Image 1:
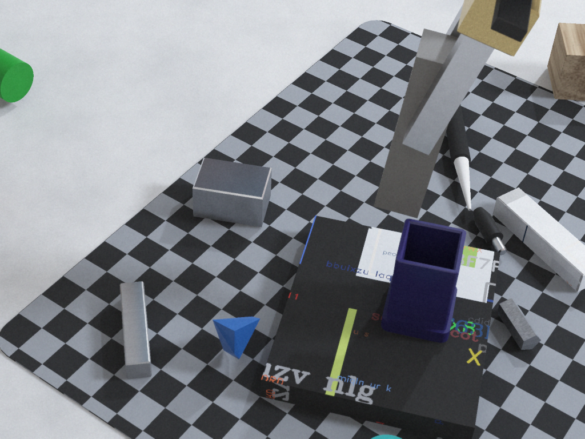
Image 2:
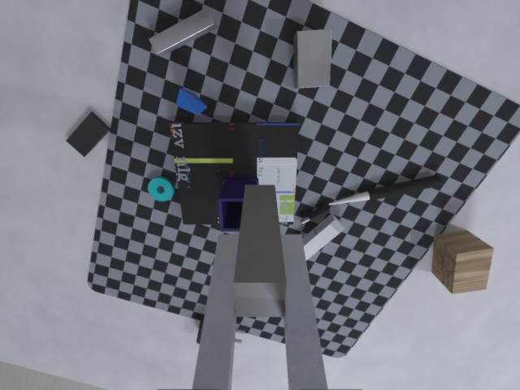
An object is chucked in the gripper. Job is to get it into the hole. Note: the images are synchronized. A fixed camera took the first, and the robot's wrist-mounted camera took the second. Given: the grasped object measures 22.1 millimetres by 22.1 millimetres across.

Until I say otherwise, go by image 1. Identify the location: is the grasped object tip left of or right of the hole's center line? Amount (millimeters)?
Left, 19.6 mm
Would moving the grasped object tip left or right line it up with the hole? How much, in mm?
Right, 19.6 mm
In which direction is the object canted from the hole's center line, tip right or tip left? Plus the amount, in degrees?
Left, 5.9 degrees
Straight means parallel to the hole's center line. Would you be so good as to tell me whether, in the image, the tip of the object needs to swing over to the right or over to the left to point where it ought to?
It needs to swing 5.9° over to the right.
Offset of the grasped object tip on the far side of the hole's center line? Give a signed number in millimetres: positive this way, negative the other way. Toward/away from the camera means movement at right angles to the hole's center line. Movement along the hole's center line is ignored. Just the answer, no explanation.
19.6
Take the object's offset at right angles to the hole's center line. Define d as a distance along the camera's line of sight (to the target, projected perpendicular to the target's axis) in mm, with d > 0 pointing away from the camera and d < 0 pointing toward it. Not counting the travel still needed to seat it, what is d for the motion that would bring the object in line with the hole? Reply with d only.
-19.6
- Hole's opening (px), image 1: [431, 244]
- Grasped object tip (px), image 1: [399, 197]
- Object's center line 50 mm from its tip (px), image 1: [422, 121]
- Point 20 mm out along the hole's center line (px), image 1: [437, 215]
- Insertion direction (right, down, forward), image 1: [-0.04, 0.71, 0.70]
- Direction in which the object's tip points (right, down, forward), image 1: [-0.14, 0.69, 0.71]
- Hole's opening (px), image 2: [237, 215]
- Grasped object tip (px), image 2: [259, 197]
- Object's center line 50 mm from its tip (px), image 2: [259, 239]
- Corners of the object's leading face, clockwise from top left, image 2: [245, 184], [274, 184], [274, 209], [245, 209]
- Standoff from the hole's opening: 9.3 mm
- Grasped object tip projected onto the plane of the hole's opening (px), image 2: [260, 193]
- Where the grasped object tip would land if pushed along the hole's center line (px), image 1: [397, 210]
